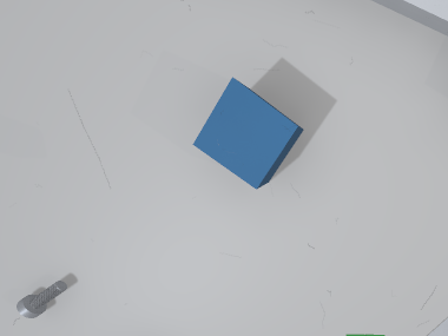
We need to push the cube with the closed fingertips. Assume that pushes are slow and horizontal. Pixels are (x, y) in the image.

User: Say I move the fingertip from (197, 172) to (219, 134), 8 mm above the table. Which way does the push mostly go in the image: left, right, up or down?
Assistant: up

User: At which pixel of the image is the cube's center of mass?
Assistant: (253, 136)

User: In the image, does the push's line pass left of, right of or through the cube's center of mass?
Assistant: Left of it

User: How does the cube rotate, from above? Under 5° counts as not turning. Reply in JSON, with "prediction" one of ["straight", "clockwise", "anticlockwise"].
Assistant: {"prediction": "clockwise"}
